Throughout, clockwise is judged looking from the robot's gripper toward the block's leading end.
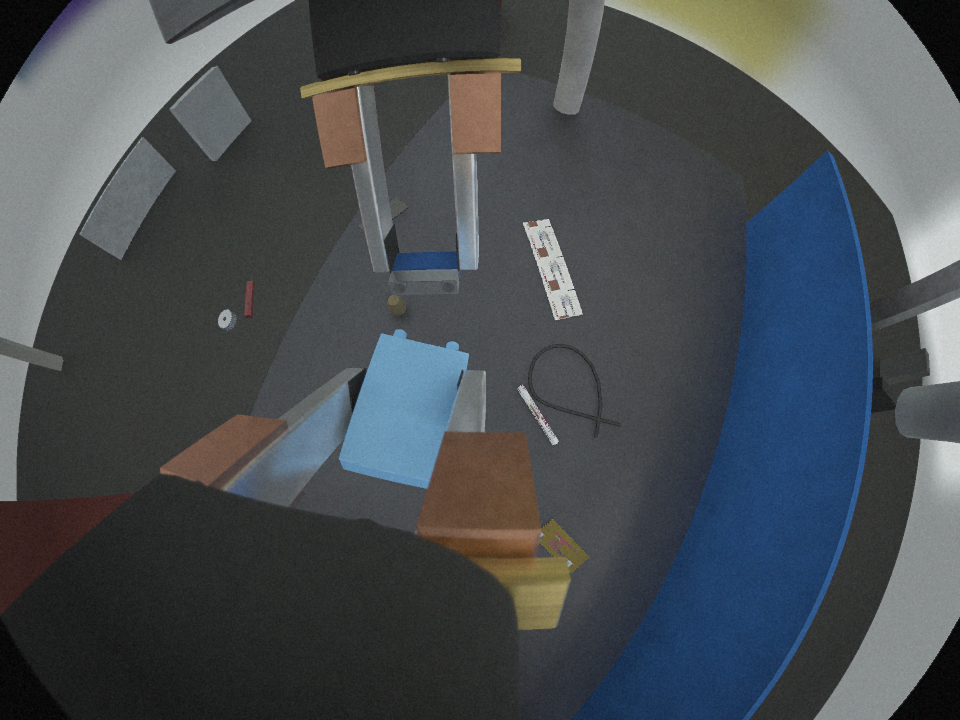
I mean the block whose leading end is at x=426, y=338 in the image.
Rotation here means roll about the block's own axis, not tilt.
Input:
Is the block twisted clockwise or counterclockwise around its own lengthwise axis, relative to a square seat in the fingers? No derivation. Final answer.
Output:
Clockwise
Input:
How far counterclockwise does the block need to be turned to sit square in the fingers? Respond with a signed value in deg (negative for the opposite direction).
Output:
+15
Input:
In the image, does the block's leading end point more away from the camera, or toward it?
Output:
Away
